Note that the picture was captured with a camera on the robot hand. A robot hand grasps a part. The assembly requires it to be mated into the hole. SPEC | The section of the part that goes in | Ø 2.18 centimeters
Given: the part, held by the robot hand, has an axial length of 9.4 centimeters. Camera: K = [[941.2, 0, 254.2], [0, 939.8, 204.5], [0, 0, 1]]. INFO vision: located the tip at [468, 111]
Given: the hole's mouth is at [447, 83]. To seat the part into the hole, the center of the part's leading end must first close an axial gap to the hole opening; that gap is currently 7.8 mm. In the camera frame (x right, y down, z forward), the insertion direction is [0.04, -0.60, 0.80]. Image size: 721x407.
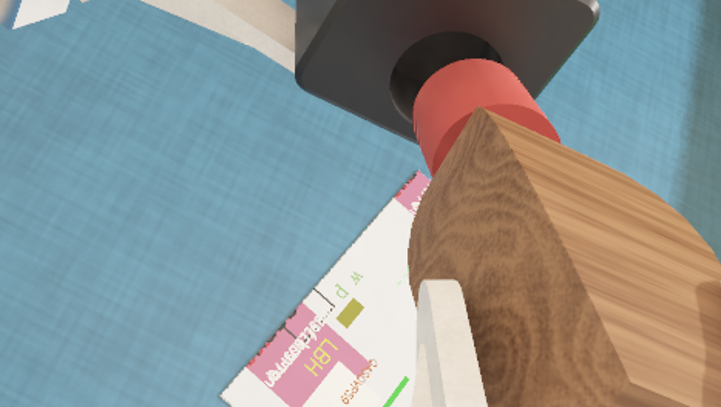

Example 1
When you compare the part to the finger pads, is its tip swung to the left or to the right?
left

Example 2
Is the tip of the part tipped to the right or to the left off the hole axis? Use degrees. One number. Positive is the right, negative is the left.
-5

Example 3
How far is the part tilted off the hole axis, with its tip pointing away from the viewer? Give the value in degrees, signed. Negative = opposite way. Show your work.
If it were straight, the part would be seen about 32° from end-on
It's seen about 25° from end-on
Its tail end leans 32 - 25 = 7° toward the viewer, so its tip points away from the viewer
Final answer: 7

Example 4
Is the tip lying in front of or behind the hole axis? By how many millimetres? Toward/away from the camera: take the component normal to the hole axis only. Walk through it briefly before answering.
Tip at [468, 111], hole at [447, 83]
Gap along the axis ≈ 7.8 mm
Pushed straight in, it lands at [462, 91]
Its miss has a component of 11.8 px away from the viewer
Scale that way ≈ 4.36 px/mm
Offset = 11.8 / 4.36 = 2.7 mm
Final answer: 2.7 mm behind

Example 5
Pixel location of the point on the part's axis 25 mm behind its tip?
[498, 167]

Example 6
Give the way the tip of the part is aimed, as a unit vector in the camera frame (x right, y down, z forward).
[0.00, -0.46, 0.89]

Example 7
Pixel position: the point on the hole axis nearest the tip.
[452, 103]

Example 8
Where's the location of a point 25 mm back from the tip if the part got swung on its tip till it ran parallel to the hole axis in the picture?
[489, 187]
